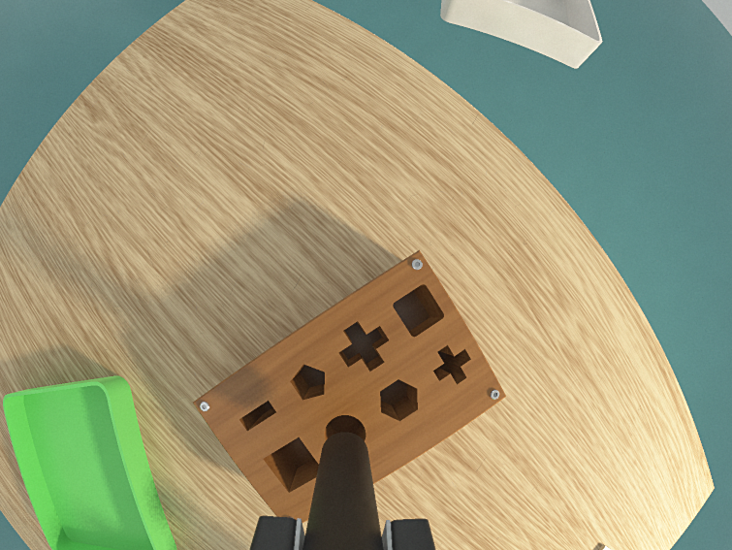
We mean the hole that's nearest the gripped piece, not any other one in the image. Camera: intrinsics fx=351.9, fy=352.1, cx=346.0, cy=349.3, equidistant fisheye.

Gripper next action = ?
It's lined up and straight, so push it straight in.
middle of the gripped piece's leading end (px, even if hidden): (344, 452)
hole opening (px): (345, 434)
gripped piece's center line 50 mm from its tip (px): (343, 513)
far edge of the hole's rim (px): (344, 454)
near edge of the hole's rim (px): (345, 415)
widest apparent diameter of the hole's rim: 42 px
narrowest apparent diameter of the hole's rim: 39 px
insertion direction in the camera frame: [0.00, -0.08, 1.00]
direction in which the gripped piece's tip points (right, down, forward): [0.00, -0.08, 1.00]
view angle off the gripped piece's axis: 21 degrees
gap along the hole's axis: 24.4 mm
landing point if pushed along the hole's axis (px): (345, 434)
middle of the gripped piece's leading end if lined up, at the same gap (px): (344, 452)
